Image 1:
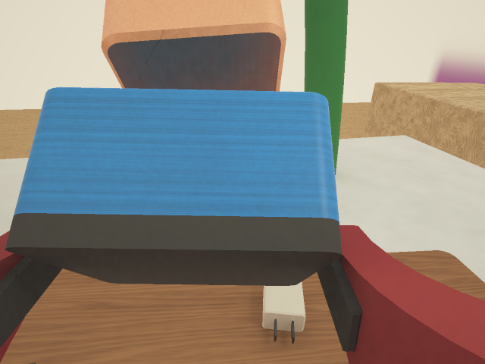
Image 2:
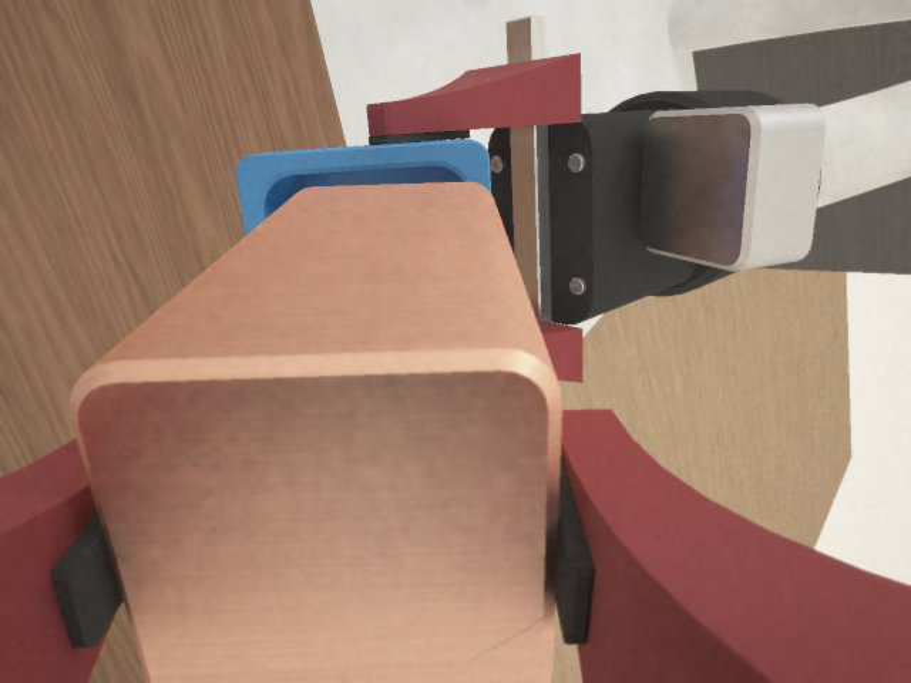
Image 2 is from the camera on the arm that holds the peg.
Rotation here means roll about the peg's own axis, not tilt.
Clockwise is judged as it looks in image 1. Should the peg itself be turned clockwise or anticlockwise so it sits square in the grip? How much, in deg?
2° anticlockwise

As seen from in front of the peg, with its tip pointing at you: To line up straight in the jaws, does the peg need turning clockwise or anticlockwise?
anticlockwise

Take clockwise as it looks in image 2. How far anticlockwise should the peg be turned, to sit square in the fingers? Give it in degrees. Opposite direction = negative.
-2

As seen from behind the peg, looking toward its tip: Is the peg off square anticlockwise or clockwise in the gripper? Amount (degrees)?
2° anticlockwise
